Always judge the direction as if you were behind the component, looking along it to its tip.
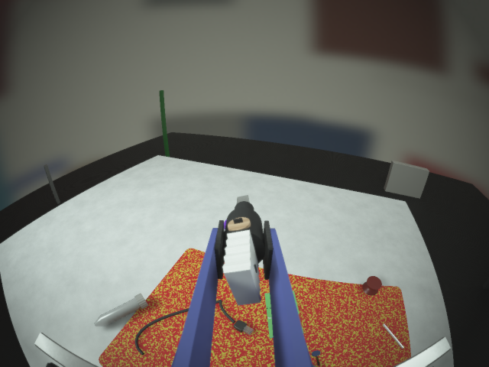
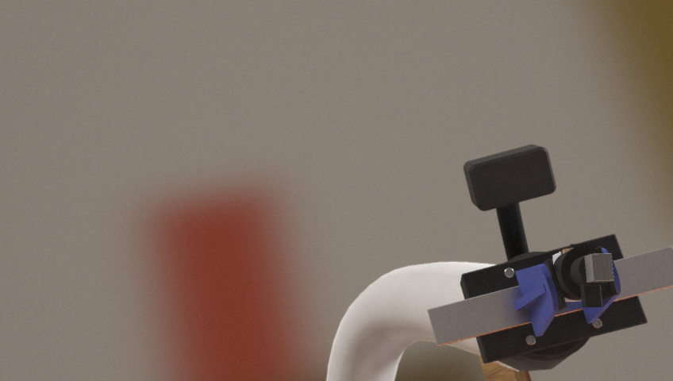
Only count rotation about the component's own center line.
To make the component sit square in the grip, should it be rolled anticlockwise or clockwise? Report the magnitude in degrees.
13 deg clockwise

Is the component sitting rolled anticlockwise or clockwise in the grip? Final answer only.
Anticlockwise
